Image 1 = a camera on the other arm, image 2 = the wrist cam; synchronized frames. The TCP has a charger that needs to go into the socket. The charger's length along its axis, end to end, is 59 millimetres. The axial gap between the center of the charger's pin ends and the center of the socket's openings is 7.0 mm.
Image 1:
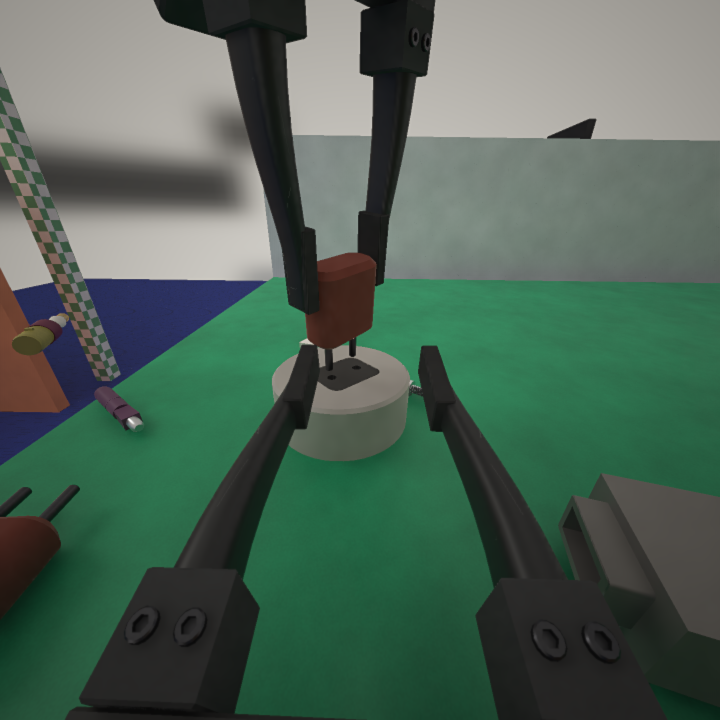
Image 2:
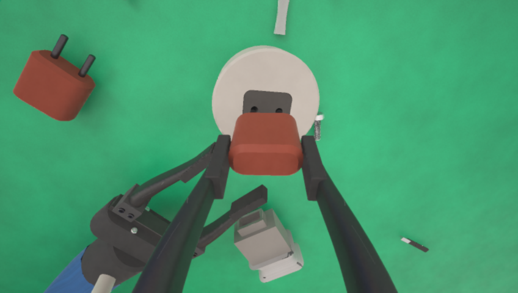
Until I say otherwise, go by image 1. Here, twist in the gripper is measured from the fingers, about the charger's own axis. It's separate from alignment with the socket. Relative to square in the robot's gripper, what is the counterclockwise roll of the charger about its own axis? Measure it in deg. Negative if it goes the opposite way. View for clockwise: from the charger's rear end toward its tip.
0
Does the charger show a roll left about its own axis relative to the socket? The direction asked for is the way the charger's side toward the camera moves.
no
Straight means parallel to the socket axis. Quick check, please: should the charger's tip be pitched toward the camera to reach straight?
Yes
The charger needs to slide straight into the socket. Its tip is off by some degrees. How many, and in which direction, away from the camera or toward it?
10 degrees, away from the camera.
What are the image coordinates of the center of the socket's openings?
(344, 372)
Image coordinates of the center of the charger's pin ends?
(341, 362)
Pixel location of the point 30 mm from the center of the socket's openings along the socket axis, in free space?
(343, 324)
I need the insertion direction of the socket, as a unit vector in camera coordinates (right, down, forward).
[-0.01, 0.90, 0.44]
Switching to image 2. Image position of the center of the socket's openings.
(266, 110)
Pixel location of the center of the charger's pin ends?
(266, 112)
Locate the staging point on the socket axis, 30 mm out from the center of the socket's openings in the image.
(272, 125)
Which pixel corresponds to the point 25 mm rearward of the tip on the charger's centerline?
(265, 130)
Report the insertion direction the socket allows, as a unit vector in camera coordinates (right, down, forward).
[-0.09, -0.46, 0.88]
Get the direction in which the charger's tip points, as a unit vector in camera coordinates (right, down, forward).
[0.03, -0.58, 0.81]
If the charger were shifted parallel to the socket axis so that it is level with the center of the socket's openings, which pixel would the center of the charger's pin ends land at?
(264, 109)
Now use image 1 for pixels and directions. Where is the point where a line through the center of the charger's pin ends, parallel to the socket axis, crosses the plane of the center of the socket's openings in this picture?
(341, 372)
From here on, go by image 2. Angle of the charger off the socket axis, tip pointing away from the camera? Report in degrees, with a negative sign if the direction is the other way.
-5
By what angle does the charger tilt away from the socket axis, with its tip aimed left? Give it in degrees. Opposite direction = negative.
-9
